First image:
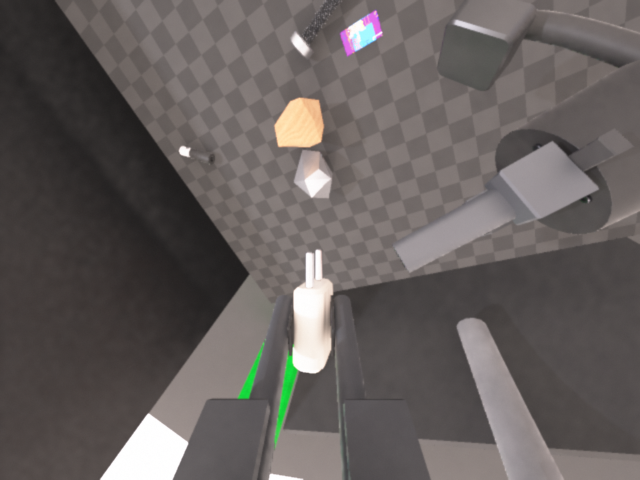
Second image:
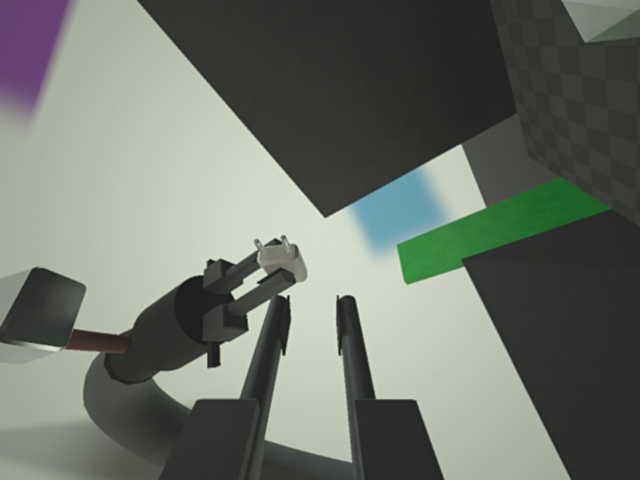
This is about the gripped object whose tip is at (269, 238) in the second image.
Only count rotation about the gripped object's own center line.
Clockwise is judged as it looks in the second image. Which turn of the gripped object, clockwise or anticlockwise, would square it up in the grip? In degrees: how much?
13.6 degrees anticlockwise
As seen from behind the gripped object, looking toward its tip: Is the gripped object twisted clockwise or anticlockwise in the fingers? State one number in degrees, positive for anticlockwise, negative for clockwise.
13.6
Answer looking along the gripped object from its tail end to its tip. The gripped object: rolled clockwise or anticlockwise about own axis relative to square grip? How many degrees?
13.6 degrees anticlockwise
